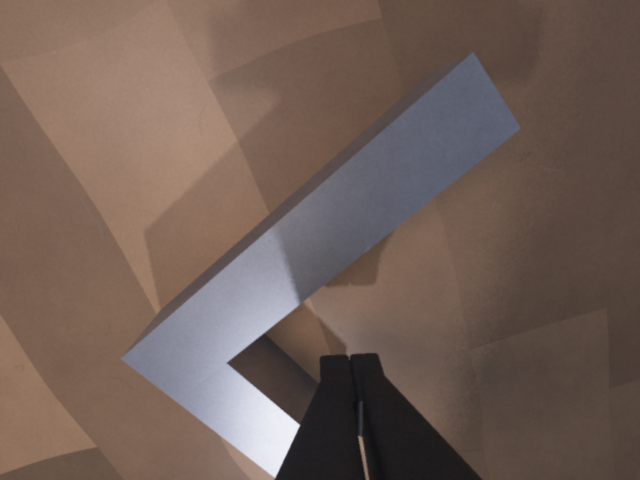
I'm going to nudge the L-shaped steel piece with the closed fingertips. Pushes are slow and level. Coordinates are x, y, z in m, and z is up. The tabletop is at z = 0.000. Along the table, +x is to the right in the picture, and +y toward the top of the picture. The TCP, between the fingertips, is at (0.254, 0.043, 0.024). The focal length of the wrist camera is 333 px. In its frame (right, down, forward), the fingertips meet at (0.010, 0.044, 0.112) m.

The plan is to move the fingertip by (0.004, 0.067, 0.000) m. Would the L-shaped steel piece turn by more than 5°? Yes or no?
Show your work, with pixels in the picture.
The push goes from (349, 370) to (372, 168).
In the picture, it goes mostly up.
The center of mass is at (291, 296). Projected to the push's height, it's at (289, 311).
The push's line passes right of the center of mass.
Pushing up, right of the center of mass, turns it counterclockwise.
Answer: Yes

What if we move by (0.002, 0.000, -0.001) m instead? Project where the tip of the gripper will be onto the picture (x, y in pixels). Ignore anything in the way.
(353, 368)

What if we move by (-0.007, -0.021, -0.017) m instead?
(325, 385)
